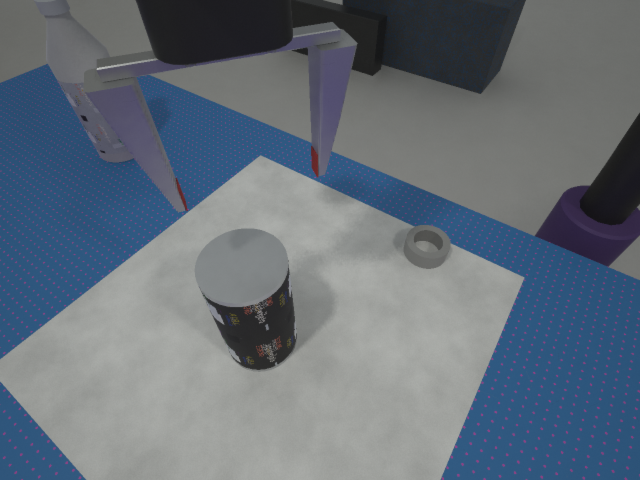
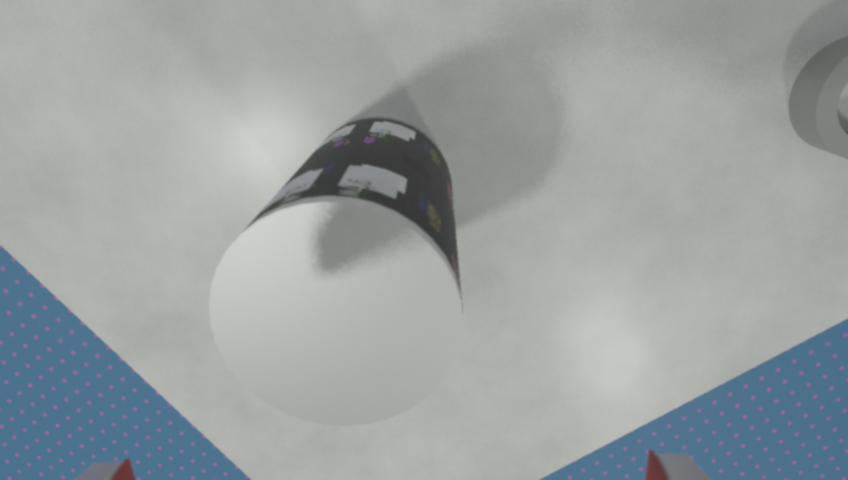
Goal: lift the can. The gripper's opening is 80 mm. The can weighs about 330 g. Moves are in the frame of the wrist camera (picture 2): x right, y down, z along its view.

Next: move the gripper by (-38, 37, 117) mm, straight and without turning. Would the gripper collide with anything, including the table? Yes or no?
No

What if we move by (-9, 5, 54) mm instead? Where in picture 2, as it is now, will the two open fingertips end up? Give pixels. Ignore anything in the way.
(209, 411) and (526, 405)

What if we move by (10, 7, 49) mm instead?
(279, 426) and (609, 420)

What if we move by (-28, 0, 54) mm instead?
(132, 392) and (448, 386)

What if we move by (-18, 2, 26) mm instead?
(115, 437) and (506, 430)

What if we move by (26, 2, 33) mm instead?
(334, 427) and (709, 420)

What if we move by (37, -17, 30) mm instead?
(380, 344) and (766, 335)

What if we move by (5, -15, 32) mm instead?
(234, 348) and (609, 340)
